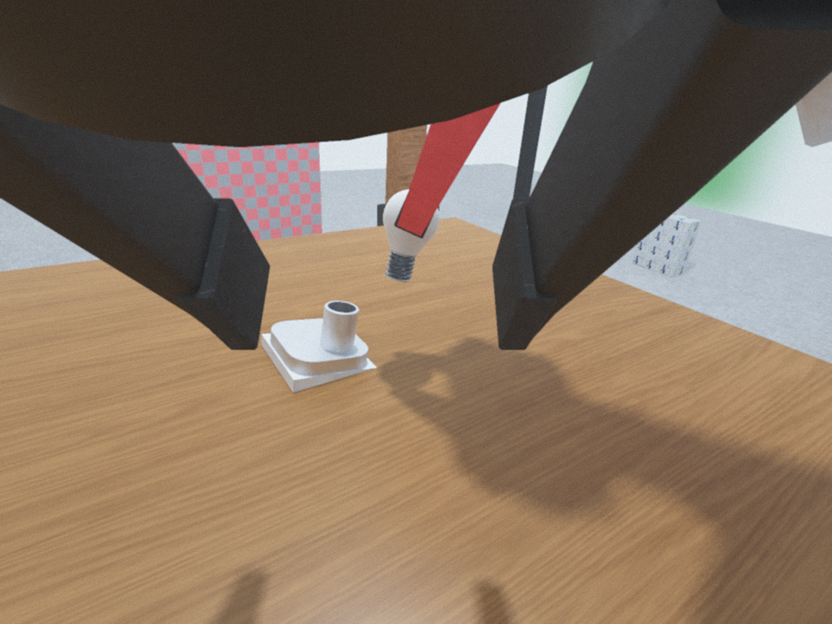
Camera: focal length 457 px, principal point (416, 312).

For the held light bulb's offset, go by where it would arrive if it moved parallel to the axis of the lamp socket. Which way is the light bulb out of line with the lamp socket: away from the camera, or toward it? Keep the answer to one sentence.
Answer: It is out of line away from the camera.
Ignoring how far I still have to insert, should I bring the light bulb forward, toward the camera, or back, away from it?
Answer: I should bring it forward.
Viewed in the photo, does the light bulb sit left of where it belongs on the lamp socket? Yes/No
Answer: No
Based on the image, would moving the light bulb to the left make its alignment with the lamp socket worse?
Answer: No
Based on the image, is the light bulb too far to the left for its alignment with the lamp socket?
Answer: No
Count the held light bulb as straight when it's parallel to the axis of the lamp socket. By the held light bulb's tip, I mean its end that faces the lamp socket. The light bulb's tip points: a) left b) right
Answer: a
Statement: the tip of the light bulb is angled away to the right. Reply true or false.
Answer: false
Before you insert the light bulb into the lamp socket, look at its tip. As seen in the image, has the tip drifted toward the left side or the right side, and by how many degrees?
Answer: The left side, 2.7 degrees
